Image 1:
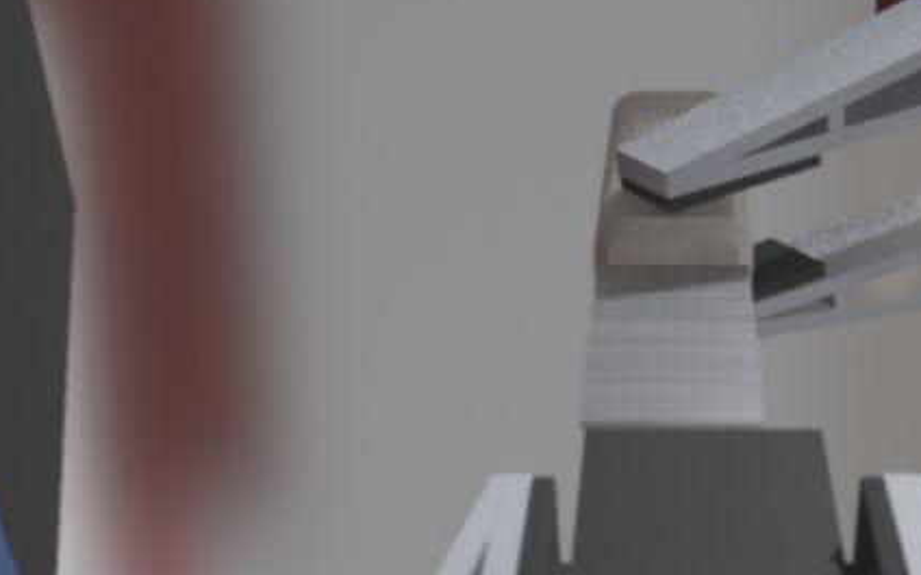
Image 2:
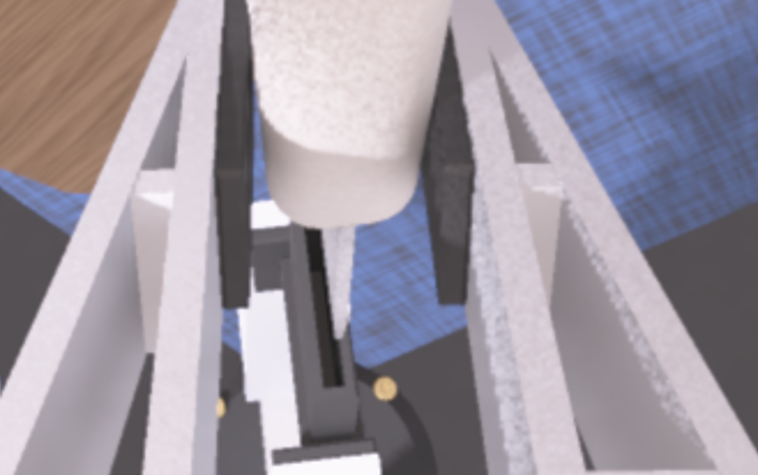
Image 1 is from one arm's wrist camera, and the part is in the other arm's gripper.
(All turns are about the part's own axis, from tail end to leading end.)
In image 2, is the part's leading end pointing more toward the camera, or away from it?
Away
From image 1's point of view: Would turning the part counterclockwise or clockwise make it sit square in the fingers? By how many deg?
Counterclockwise, 6°
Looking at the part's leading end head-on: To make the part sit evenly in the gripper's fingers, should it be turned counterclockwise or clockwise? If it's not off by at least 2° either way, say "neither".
Counterclockwise
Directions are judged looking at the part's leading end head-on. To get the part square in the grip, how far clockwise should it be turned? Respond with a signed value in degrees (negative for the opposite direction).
-6
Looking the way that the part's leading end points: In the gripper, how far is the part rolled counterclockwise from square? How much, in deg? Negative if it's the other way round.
6
